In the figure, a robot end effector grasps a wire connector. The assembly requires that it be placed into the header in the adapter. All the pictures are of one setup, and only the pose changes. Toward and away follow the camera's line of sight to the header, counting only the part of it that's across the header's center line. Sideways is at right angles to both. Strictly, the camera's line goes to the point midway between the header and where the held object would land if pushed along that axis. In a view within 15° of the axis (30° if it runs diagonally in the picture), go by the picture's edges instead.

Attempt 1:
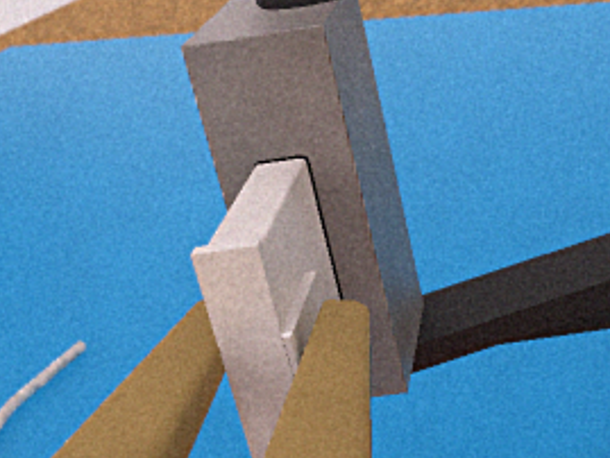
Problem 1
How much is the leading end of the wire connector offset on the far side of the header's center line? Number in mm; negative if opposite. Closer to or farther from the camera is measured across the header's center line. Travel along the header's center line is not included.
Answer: -0.1
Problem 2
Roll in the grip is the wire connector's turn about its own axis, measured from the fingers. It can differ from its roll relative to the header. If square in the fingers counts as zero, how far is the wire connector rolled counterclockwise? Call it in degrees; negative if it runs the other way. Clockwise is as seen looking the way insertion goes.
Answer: +10
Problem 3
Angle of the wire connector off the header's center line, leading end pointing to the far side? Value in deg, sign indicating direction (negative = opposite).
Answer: 0
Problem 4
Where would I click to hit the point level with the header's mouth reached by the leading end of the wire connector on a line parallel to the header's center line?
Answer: (306, 259)

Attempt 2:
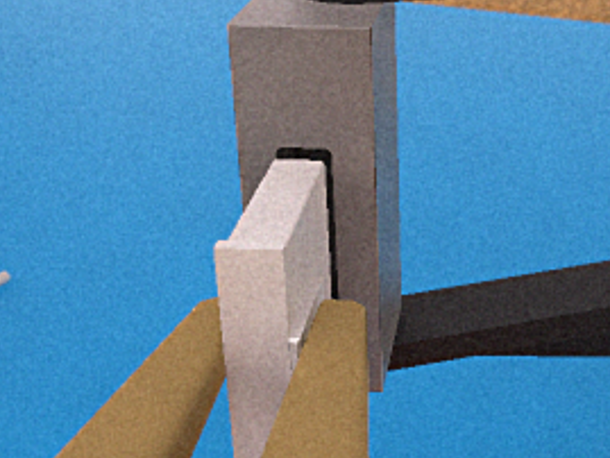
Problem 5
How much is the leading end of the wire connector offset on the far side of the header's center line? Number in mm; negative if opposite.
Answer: 0.0
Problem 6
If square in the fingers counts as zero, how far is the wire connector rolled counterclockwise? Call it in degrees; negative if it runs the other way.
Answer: 0
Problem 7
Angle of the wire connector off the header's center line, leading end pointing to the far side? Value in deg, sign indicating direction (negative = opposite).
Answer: 0
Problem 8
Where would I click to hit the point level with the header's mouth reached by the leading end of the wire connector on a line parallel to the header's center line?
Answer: (309, 249)

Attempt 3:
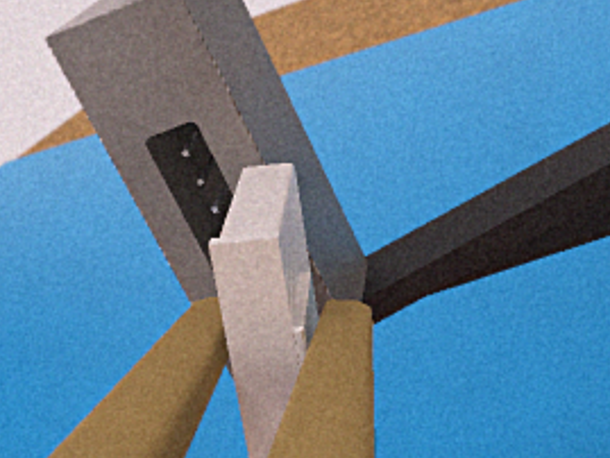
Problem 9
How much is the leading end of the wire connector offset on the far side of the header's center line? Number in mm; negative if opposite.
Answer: +1.2
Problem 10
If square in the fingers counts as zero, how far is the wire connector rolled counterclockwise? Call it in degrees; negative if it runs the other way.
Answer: +5
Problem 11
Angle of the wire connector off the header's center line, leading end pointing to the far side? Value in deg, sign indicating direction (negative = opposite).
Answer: +3
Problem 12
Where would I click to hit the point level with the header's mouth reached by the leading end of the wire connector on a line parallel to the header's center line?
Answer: (285, 262)

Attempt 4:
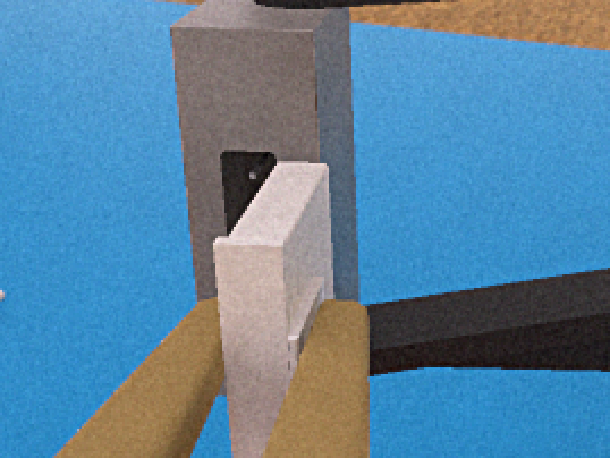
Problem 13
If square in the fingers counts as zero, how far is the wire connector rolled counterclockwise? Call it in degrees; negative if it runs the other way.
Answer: 0
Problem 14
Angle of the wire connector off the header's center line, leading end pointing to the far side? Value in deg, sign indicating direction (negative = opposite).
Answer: 0
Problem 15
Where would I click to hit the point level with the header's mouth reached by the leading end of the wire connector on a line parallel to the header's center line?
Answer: (310, 256)

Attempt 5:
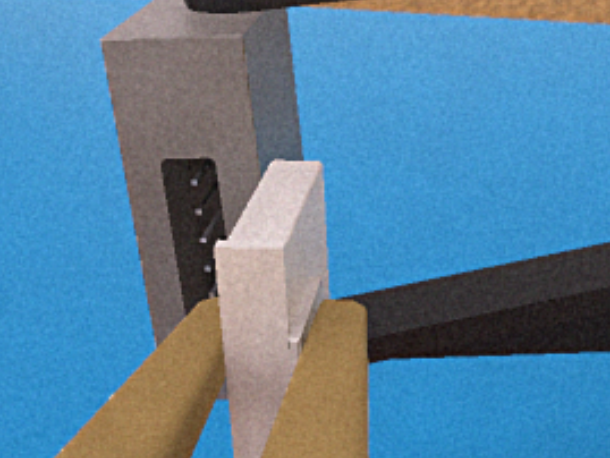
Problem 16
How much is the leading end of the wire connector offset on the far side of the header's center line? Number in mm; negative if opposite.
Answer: -8.0
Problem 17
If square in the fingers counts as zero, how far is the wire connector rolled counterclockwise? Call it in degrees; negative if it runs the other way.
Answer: 0
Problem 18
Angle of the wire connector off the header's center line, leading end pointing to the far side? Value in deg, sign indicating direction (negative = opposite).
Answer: 0
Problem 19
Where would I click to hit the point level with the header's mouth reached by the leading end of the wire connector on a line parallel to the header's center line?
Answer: (306, 251)

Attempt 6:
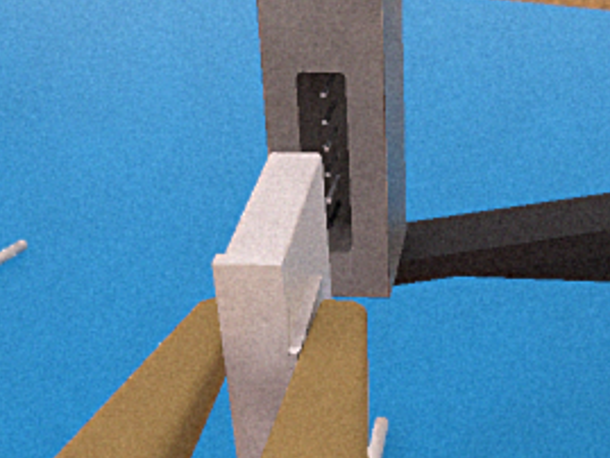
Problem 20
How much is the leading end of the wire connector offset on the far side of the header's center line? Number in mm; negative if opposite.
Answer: +1.5
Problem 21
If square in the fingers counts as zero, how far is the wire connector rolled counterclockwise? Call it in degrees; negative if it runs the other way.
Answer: 0
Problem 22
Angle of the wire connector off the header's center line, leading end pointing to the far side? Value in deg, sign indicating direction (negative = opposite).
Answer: -5
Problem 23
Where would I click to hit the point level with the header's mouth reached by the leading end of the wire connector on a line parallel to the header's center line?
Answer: (333, 178)

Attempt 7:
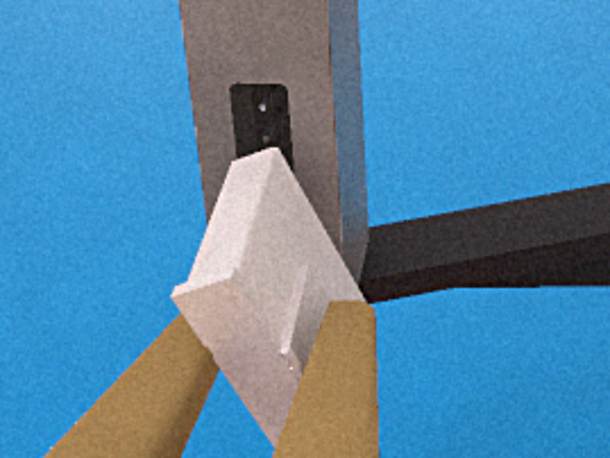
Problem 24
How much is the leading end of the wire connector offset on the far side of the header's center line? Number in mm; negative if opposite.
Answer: +3.9
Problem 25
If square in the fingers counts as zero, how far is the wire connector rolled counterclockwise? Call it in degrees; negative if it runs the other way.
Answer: +22
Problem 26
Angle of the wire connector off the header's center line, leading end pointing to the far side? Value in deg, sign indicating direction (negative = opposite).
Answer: -4
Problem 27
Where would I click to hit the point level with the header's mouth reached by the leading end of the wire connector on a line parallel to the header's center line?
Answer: (308, 230)

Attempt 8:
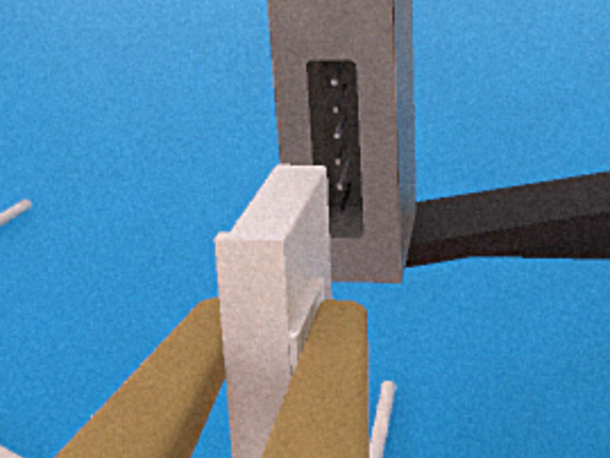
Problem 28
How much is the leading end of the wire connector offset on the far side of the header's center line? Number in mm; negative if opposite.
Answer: +5.1
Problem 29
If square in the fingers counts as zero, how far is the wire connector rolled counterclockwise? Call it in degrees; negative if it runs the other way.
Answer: 0
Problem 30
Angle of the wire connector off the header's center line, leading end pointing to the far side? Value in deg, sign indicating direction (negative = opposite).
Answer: +6
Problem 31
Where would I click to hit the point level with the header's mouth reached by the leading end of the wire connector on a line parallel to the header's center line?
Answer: (335, 185)
